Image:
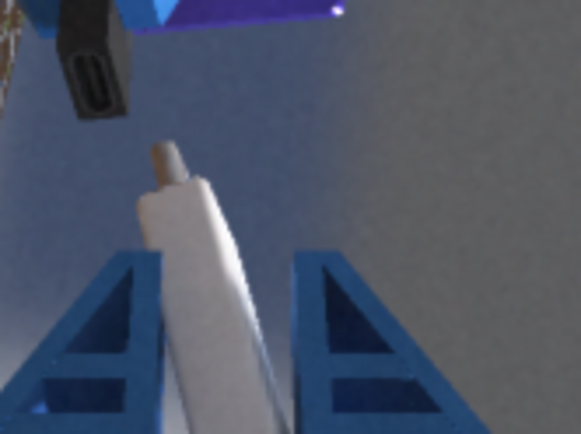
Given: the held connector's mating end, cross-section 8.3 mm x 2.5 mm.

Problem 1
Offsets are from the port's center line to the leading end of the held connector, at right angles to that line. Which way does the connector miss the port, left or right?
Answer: right

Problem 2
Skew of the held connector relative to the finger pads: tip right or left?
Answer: left

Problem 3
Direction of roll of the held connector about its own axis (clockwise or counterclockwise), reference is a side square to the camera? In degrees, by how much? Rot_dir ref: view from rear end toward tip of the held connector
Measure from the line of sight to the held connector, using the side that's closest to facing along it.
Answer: 7° counterclockwise

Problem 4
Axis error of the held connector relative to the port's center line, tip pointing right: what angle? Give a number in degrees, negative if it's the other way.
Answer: -12

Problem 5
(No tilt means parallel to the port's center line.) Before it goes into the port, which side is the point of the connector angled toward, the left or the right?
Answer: It's angled toward the left.

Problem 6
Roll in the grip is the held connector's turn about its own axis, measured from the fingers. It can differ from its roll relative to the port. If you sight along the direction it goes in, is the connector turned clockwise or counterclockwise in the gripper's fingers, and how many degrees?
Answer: Counterclockwise, 15 degrees
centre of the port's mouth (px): (92, 82)
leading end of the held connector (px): (171, 166)
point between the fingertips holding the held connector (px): (227, 291)
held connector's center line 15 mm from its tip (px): (203, 291)
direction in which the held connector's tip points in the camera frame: [-0.21, -0.63, 0.75]
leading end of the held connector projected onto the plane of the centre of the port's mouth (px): (173, 91)
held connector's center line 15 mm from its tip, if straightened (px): (167, 298)
